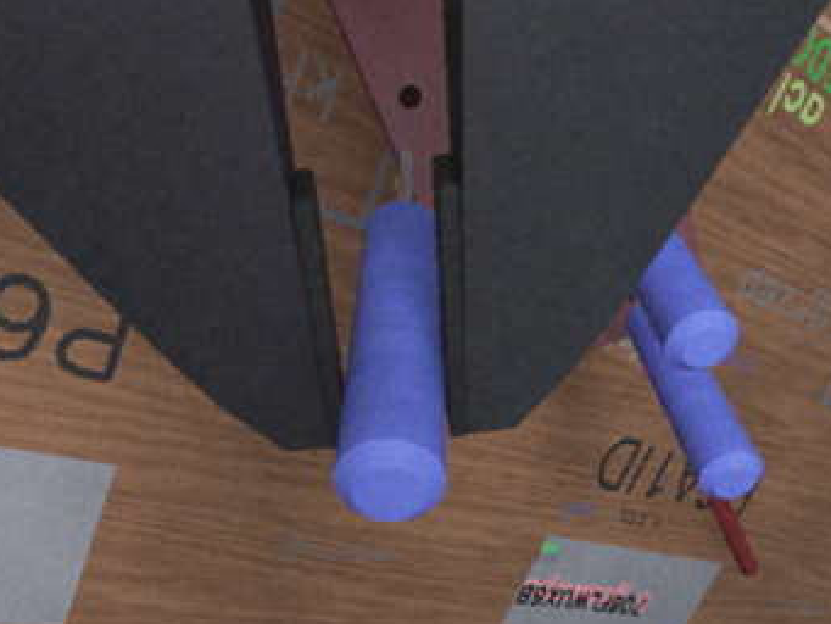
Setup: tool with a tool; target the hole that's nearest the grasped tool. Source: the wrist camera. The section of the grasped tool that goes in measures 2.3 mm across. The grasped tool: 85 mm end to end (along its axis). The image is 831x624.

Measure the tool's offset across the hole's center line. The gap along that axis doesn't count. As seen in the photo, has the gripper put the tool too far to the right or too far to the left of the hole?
It has put it too far to the left.
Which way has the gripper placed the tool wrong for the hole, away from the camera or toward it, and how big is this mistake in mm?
Toward the camera, 1.3 mm.
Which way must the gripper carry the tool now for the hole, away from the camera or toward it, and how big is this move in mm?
Away from the camera, 1.3 mm.
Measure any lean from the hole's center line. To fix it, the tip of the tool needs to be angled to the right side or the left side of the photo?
It needs to be angled to the left side.
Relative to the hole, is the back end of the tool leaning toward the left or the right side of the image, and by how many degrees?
Toward the left side, 5.1 degrees
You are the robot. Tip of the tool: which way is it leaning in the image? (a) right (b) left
a
